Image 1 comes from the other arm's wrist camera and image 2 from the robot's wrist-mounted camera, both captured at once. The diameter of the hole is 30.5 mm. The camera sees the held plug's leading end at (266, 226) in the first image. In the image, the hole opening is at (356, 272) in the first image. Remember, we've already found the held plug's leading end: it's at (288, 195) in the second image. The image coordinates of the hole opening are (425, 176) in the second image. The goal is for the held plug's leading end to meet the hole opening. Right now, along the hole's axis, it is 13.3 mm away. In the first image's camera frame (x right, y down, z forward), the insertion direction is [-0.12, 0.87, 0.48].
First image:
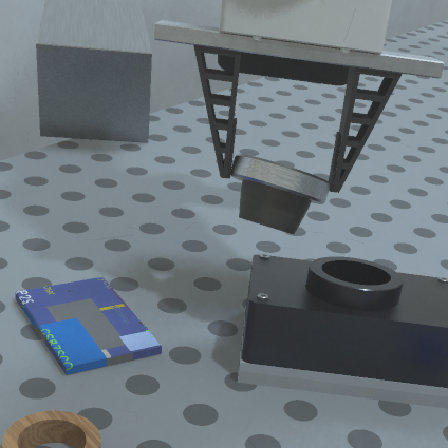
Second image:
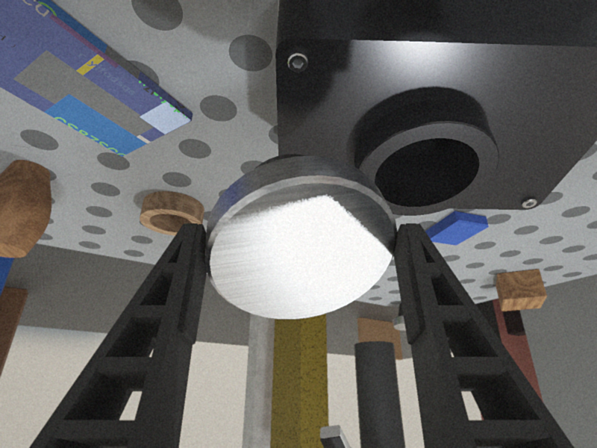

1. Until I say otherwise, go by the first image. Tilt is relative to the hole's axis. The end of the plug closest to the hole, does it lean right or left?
It leans left.
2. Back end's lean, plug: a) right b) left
a
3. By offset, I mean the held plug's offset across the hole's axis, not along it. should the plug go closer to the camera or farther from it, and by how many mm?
closer to the camera, 2.2 mm
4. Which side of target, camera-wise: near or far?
Far.
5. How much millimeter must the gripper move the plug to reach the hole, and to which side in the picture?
41.4 mm to the right
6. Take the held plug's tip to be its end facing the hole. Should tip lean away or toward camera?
away
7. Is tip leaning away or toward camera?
toward
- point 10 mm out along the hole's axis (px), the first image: (360, 250)
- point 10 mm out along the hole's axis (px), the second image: (432, 202)
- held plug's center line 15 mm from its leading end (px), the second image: (297, 231)
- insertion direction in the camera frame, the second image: [0.00, -0.82, 0.58]
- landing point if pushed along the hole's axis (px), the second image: (289, 159)
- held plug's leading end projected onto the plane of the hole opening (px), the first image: (262, 255)
